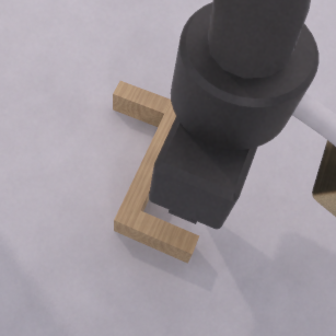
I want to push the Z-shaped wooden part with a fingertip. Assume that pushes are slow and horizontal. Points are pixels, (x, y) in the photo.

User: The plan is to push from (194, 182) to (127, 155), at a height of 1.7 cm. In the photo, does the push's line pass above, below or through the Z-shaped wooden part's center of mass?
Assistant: Through it

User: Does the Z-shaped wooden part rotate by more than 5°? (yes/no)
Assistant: no
